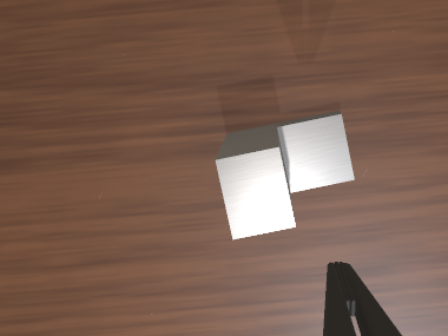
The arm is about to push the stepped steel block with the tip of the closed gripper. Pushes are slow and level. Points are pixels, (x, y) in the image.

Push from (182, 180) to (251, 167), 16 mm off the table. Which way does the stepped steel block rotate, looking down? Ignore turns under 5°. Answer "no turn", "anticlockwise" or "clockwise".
no turn
